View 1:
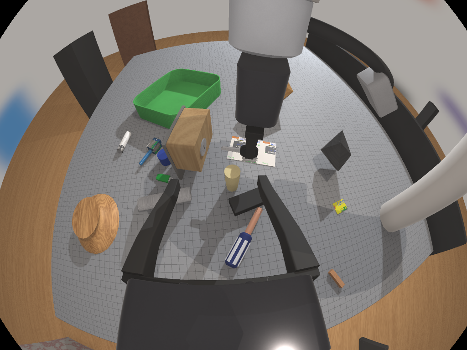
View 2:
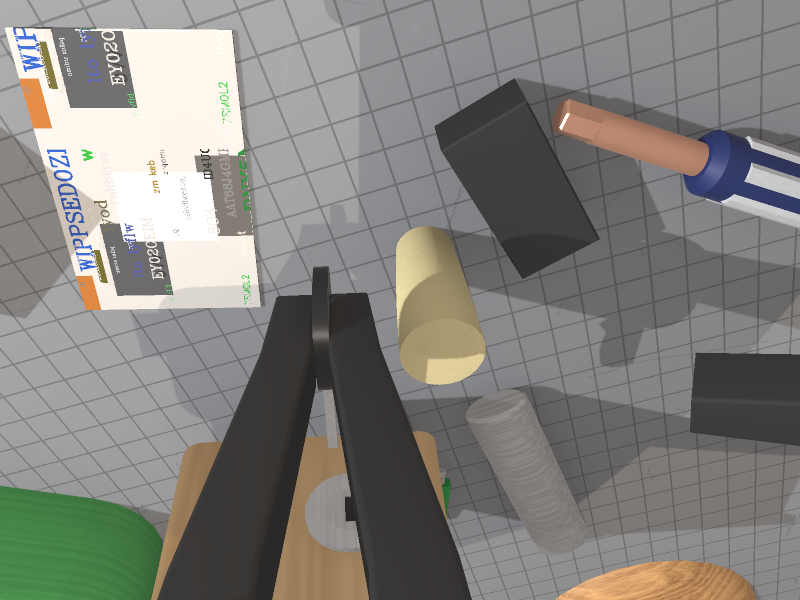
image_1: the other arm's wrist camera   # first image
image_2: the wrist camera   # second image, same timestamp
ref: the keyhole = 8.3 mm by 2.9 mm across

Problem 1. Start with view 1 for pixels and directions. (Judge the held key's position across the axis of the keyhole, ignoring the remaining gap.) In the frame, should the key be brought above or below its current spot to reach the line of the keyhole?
Below

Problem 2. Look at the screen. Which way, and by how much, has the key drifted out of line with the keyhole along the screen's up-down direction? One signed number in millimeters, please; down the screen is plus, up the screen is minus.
-1.2 mm

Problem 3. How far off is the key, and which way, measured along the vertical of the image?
1.2 mm toward the top

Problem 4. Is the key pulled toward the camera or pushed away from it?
pushed
